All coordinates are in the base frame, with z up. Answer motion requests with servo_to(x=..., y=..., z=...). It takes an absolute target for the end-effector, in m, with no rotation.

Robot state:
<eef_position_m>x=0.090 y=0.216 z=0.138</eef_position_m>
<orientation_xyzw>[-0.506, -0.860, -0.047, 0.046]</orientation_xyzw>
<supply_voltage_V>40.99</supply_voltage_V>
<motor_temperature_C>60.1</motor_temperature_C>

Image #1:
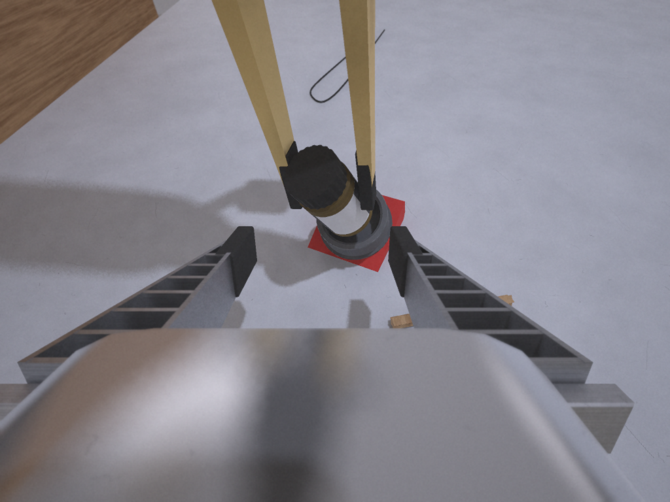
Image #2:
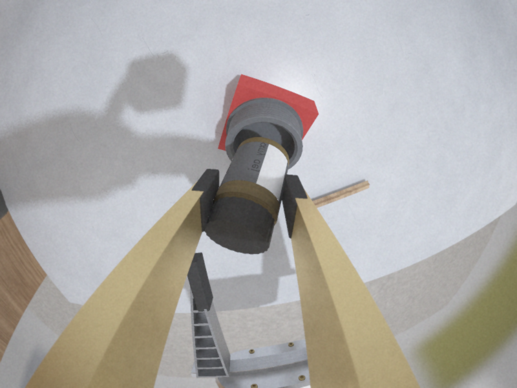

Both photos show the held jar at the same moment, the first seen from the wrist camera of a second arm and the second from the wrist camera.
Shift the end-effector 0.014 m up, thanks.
servo_to(x=0.090, y=0.216, z=0.152)
